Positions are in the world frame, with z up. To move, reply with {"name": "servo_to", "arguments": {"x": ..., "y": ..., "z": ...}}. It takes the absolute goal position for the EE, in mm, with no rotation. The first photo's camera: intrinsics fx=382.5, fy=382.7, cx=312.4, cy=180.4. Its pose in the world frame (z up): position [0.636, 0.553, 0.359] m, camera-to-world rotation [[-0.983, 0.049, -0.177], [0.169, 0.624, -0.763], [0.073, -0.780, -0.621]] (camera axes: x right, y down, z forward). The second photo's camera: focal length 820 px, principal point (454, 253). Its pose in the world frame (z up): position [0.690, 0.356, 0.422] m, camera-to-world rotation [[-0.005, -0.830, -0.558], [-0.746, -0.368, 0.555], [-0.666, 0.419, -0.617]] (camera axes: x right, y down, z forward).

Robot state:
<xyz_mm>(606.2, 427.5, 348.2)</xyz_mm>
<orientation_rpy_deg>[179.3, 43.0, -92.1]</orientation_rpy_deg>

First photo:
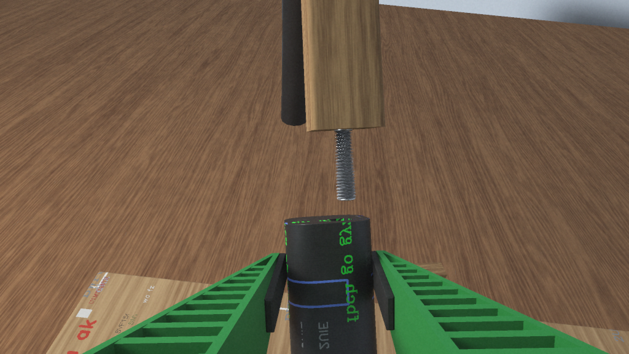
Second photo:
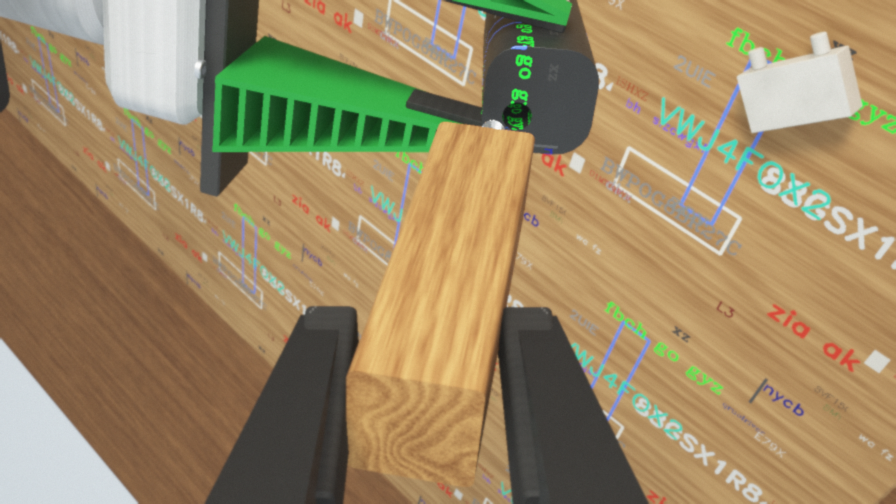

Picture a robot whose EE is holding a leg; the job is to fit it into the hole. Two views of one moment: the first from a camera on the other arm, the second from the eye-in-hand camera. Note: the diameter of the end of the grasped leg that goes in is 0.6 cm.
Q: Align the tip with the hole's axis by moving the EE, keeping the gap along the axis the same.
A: {"name": "servo_to", "arguments": {"x": 607.1, "y": 423.0, "z": 344.4}}
